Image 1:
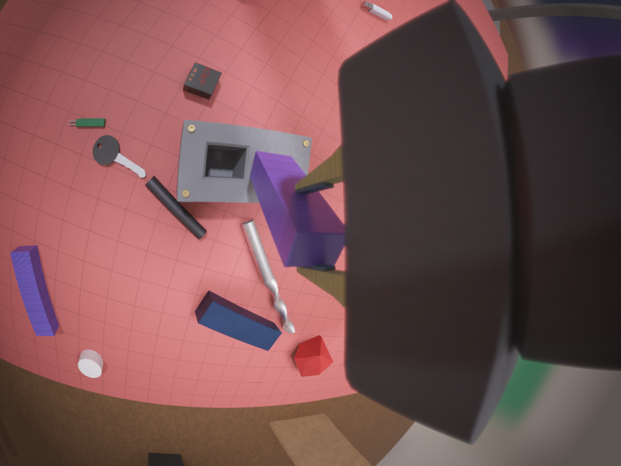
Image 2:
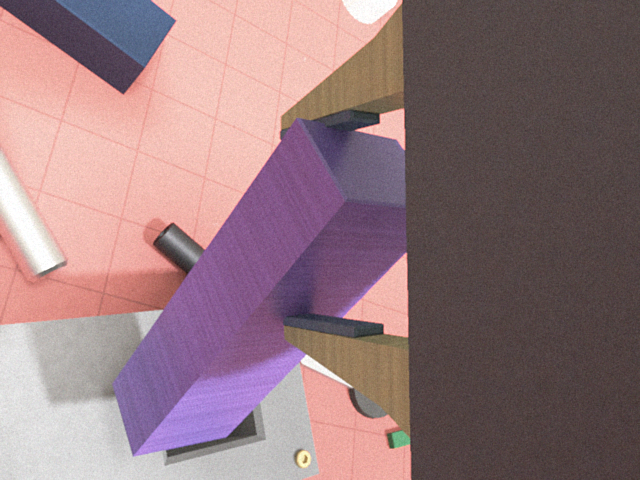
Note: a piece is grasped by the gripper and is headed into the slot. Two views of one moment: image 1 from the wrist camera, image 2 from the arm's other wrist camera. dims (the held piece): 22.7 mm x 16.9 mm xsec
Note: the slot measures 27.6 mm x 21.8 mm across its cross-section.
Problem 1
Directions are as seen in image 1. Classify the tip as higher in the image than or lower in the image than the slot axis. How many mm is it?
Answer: lower, 2.8 mm
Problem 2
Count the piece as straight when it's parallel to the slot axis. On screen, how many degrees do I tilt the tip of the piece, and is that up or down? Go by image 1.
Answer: 23°, down
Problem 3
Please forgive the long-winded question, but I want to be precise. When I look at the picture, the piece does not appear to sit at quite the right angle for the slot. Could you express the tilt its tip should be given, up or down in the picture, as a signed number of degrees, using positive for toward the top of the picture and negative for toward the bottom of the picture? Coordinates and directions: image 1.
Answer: -23°
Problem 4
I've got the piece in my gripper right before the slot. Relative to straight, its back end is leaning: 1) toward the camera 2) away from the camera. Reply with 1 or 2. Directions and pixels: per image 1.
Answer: 1
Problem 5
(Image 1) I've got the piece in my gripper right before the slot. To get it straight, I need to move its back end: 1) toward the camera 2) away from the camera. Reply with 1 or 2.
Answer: 2
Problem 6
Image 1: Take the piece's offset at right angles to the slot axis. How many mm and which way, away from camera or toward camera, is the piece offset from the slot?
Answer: 22.4 mm away from the camera.
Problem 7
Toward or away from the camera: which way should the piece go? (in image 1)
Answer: Toward the camera
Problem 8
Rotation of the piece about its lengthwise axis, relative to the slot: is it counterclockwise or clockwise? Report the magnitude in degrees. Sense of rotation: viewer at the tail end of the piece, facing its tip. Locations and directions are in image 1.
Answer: clockwise, 1°
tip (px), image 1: (270, 165)
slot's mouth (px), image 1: (226, 162)
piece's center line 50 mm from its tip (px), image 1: (294, 209)
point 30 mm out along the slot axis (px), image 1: (237, 161)
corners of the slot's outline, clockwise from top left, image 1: (208, 144), (247, 148), (244, 179), (205, 177)
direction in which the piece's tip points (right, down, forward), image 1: [-0.35, -0.62, 0.70]
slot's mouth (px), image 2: (211, 404)
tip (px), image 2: (169, 412)
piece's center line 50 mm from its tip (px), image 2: (282, 276)
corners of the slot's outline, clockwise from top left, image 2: (158, 372), (247, 358), (260, 434), (169, 457)
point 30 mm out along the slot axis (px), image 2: (269, 394)
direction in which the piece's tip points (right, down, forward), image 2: [-0.54, 0.64, 0.55]
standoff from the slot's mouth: 23.6 mm
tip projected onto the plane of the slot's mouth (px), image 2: (130, 418)
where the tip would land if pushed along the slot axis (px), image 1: (257, 165)
